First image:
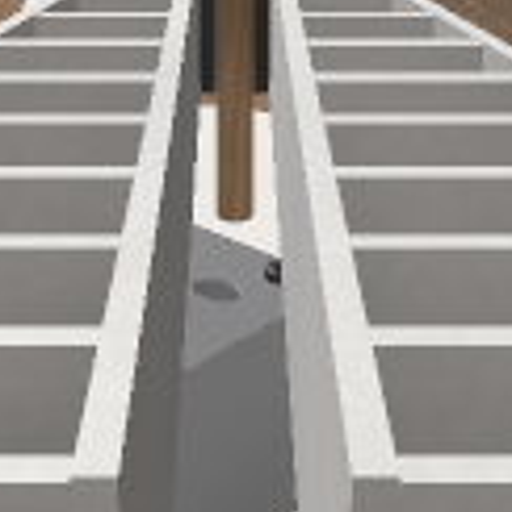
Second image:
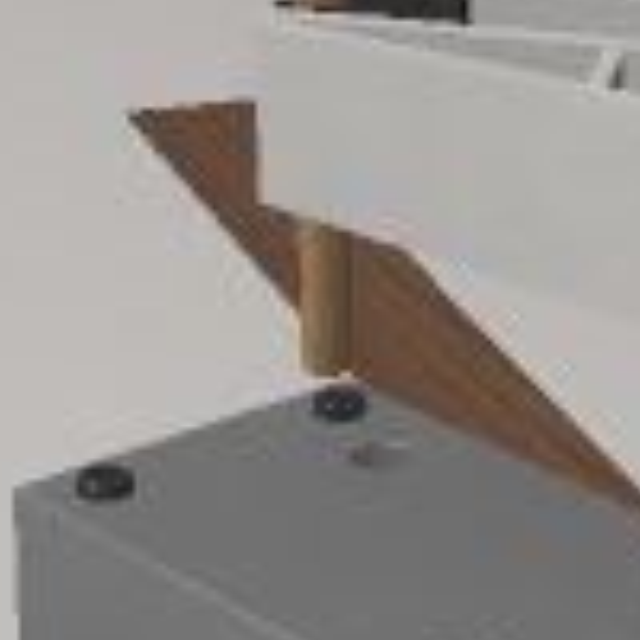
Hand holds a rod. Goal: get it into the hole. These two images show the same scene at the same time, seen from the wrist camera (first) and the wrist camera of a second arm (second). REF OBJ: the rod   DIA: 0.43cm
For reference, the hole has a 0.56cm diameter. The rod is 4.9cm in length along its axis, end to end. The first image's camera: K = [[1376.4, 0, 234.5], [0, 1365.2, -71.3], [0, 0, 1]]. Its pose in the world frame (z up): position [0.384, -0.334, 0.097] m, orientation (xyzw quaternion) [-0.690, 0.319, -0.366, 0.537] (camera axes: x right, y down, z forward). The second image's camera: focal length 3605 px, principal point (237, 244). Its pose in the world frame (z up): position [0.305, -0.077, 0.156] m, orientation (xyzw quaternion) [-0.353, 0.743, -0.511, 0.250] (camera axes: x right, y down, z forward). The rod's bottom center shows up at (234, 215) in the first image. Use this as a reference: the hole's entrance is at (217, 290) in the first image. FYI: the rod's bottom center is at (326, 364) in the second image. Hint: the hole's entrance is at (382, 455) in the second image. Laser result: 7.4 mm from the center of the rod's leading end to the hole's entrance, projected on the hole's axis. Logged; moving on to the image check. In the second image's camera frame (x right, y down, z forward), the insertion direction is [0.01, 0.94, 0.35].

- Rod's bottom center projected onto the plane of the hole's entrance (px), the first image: (224, 273)
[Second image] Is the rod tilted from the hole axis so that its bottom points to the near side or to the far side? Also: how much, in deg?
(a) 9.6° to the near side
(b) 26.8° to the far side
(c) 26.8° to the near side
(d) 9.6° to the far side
d
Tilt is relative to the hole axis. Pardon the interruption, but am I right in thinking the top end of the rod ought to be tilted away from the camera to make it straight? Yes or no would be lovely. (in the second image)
Yes
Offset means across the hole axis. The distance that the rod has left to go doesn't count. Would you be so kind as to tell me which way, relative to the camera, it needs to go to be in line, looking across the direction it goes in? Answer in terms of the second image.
Toward the camera
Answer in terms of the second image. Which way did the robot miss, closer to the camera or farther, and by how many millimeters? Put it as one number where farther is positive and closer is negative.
+2 mm
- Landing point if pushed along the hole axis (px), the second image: (326, 444)
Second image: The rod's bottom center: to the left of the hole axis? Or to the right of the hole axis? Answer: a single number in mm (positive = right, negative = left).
-5
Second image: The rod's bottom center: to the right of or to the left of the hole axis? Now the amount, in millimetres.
Left, 5 mm
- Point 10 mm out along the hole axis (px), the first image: (231, 209)
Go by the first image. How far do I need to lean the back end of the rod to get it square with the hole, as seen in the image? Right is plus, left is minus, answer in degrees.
9.2°
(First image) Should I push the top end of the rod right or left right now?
Right
